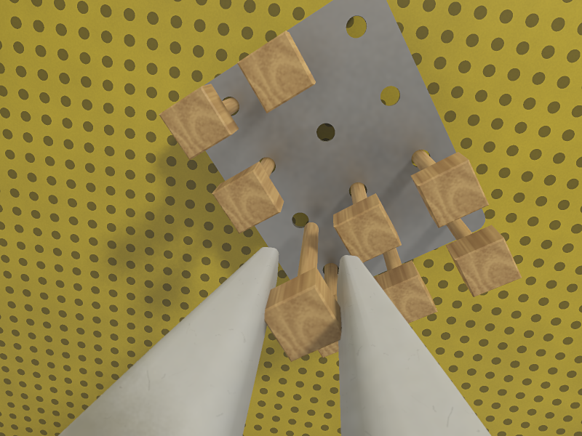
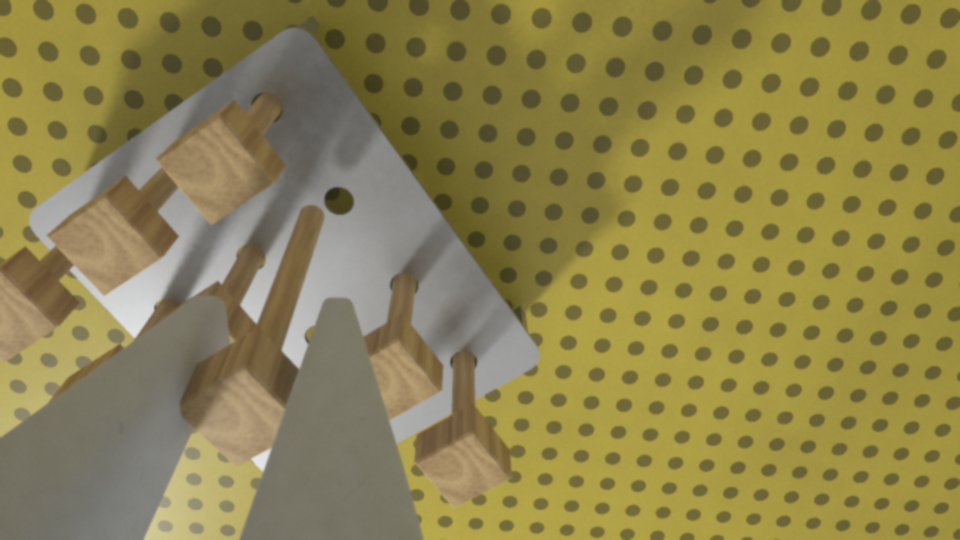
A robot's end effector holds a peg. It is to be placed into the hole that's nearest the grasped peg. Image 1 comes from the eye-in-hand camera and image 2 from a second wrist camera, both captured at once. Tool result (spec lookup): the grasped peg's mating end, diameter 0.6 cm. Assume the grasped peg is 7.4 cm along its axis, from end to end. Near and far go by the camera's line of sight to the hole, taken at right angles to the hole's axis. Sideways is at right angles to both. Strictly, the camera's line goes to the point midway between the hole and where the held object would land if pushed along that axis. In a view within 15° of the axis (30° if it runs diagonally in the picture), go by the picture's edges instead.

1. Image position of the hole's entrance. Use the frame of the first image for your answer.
[300, 220]

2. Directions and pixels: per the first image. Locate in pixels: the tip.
[311, 229]

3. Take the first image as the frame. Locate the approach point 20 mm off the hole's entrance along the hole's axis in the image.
[297, 239]

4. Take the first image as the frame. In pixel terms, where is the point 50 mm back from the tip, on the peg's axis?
[306, 281]

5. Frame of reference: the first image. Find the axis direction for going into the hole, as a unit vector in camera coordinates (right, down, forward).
[0.09, -0.37, 0.92]

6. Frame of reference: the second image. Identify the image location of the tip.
[312, 216]

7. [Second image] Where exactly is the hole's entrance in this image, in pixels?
[338, 201]

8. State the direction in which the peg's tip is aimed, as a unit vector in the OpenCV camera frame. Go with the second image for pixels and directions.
[-0.01, -0.51, 0.86]

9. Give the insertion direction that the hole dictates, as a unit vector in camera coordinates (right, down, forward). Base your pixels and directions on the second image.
[-0.01, -0.43, 0.90]

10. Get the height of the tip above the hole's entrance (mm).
9 mm

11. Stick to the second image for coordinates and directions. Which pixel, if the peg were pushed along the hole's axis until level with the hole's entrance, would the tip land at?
[318, 202]

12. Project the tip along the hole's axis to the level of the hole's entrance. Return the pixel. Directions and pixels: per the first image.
[312, 220]

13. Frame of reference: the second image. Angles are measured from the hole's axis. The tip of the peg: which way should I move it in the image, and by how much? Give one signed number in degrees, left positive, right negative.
-2°

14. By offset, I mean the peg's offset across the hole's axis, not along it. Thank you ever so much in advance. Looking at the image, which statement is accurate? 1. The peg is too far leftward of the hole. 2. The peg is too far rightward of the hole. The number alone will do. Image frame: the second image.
1

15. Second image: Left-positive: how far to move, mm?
-5 mm

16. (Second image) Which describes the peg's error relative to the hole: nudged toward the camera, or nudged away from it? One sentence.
It's nudged away from the camera.

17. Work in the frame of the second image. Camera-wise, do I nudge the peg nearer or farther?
nearer

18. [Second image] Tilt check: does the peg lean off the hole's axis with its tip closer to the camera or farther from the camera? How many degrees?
closer, 5°
